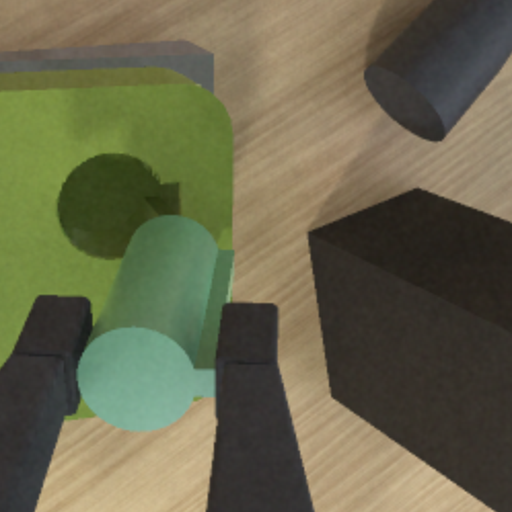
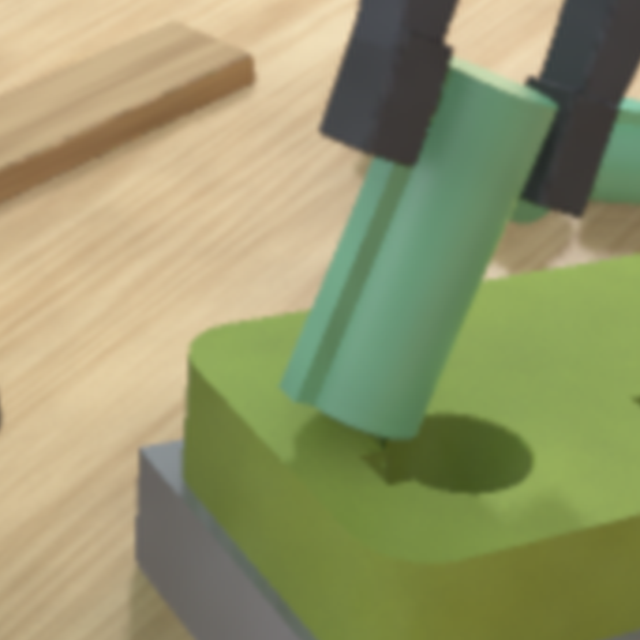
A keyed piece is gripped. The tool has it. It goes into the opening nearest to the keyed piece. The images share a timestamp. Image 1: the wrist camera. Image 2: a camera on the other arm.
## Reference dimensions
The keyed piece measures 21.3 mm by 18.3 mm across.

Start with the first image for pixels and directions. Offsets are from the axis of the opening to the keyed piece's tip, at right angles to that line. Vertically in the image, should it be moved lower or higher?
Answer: Higher
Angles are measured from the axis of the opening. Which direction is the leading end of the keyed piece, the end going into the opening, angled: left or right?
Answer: right
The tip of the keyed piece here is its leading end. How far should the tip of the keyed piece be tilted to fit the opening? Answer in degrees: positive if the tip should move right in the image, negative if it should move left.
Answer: -21°
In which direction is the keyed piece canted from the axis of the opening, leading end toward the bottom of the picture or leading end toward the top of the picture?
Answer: Up
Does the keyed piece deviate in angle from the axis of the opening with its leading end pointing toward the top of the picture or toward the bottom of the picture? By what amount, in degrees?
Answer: Up, 2°
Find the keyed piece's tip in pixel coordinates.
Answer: [173, 258]
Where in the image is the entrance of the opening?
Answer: [112, 206]
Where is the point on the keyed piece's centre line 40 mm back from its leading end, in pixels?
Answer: [145, 351]
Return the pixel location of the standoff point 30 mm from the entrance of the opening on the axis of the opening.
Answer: [148, 255]
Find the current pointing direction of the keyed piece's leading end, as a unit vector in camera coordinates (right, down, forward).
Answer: [0.05, -0.44, 0.90]
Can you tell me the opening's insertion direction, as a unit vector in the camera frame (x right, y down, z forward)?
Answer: [-0.31, -0.38, 0.87]
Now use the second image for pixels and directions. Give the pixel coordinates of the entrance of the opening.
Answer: [459, 452]
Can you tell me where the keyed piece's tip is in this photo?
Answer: [356, 408]
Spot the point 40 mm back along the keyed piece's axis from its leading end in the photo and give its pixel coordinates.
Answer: [467, 145]
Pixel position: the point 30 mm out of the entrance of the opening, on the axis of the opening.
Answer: [485, 259]
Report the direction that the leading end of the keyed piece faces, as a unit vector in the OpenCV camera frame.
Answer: [-0.40, 0.89, 0.22]
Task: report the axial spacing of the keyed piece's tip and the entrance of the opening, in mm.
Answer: 3 mm
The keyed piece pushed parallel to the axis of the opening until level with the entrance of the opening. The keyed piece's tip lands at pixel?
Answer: [354, 429]
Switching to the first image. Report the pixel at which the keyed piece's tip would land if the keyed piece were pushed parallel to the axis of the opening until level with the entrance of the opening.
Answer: [169, 253]
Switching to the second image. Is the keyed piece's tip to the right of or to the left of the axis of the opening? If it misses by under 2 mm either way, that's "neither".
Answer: Left
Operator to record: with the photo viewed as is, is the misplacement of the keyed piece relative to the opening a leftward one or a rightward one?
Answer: Leftward
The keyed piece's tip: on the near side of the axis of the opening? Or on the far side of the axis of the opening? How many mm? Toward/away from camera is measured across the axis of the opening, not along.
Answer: Far side, 3 mm
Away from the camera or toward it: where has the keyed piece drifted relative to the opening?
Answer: Away from it
